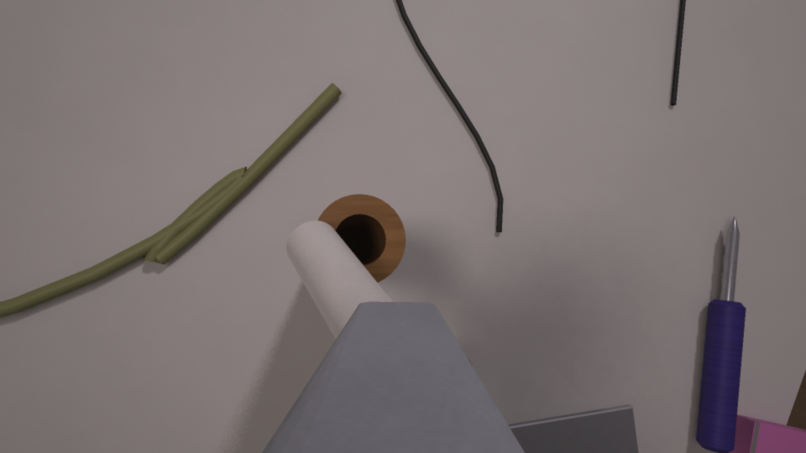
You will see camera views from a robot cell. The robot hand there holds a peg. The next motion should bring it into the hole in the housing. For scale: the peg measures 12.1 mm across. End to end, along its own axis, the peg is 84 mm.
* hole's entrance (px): (360, 240)
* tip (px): (312, 244)
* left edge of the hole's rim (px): (333, 239)
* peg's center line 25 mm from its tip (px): (350, 299)
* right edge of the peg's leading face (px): (337, 241)
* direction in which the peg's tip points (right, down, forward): [-0.44, -0.40, 0.80]
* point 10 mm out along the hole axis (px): (362, 238)
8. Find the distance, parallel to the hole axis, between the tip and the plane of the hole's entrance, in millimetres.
Hard to tell from nearly end-on: probably 0 to 13 mm. A side view would settle it.
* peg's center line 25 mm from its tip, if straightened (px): (308, 240)
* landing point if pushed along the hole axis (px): (313, 245)
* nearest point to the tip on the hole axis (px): (361, 239)
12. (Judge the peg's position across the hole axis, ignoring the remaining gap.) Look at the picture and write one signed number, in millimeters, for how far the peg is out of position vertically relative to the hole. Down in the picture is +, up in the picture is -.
+1.4 mm
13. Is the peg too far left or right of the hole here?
left
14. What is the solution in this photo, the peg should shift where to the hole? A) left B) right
B
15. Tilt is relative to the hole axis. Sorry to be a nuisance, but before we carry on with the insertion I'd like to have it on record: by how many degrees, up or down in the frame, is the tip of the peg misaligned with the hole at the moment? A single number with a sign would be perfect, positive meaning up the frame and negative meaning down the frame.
+27°
